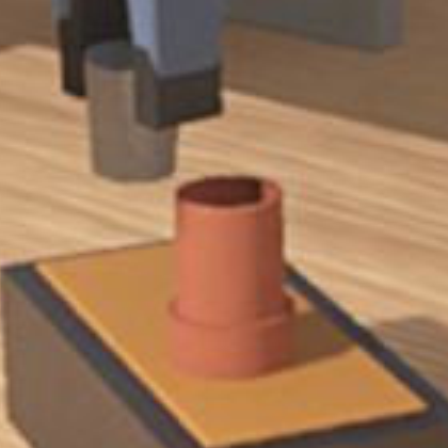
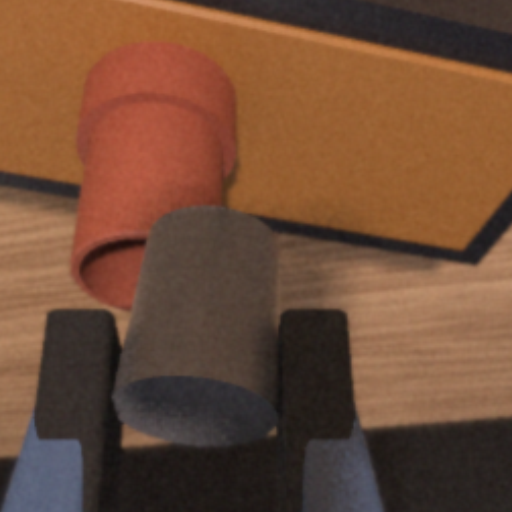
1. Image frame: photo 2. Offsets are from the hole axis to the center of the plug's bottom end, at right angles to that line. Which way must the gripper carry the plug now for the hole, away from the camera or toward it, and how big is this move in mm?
Away from the camera, 16.2 mm.
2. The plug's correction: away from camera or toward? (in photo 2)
Away from the camera.
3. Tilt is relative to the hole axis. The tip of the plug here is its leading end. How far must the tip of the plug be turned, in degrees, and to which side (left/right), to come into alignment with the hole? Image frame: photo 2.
3.2 degrees, left
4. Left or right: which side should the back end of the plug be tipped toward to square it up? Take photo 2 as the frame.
Right
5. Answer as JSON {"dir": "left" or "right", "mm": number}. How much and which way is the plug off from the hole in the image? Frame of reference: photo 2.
{"dir": "right", "mm": 9.1}
